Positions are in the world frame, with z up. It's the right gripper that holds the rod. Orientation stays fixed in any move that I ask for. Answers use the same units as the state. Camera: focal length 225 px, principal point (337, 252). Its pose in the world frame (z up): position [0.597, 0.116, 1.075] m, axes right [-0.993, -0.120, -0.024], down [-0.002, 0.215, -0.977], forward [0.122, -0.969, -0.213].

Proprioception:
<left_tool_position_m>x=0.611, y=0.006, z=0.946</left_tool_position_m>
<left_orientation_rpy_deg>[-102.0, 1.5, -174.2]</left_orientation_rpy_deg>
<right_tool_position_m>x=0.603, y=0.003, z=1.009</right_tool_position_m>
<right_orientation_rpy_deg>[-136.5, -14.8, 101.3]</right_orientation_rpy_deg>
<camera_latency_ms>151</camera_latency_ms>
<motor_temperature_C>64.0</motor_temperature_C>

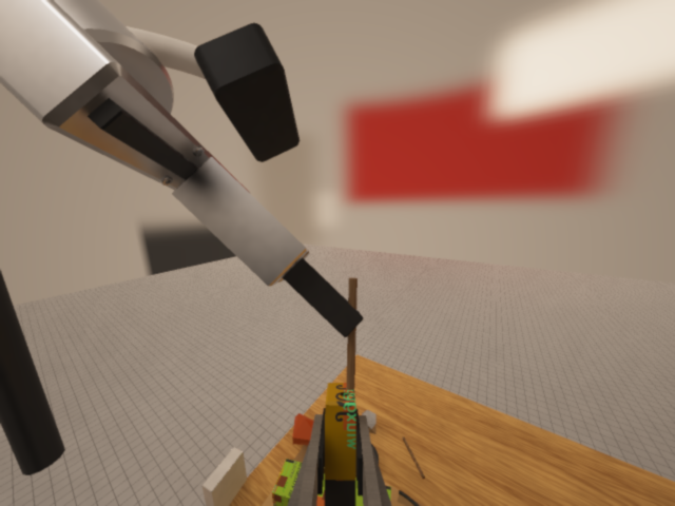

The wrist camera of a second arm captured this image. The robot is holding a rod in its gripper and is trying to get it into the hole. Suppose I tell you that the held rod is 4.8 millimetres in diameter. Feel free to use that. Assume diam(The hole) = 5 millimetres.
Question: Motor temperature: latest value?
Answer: 64.0 C
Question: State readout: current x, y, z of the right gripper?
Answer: x=0.603, y=0.003, z=1.009
